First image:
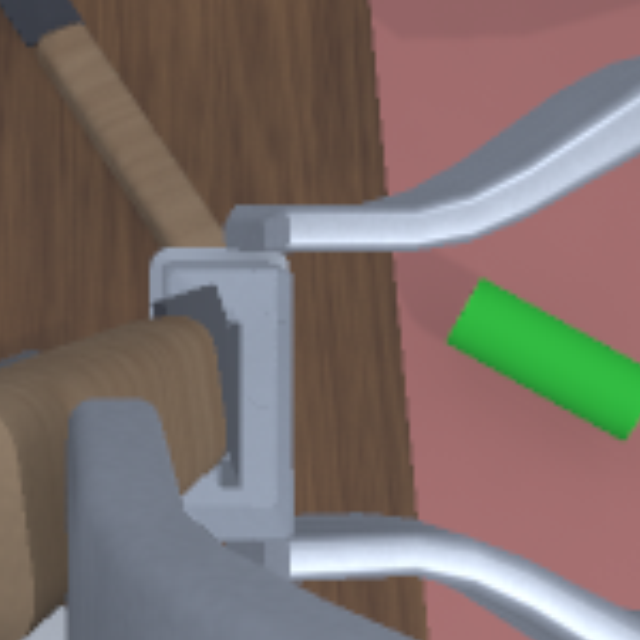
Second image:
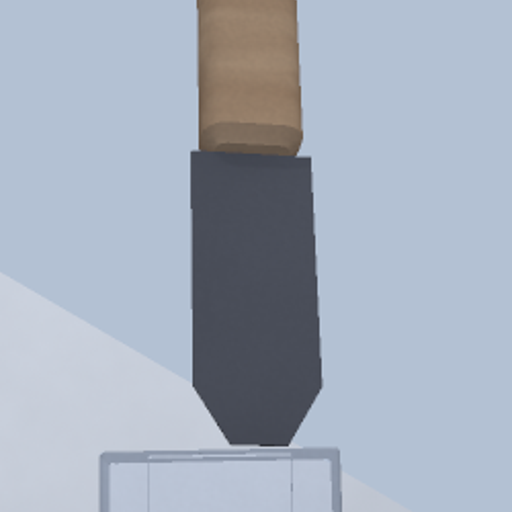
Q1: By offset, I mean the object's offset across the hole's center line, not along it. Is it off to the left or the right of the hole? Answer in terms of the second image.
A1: right
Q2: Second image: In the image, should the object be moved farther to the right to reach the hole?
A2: No
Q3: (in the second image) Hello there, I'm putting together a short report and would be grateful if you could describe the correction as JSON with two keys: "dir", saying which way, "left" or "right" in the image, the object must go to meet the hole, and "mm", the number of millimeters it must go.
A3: {"dir": "left", "mm": 5.1}
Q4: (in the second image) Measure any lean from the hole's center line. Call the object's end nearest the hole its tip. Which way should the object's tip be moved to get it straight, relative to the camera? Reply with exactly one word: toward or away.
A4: away
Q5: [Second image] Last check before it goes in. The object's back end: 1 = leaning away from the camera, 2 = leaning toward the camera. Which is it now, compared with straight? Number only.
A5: 1
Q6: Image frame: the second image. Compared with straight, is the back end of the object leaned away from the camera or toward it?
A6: Away from the camera
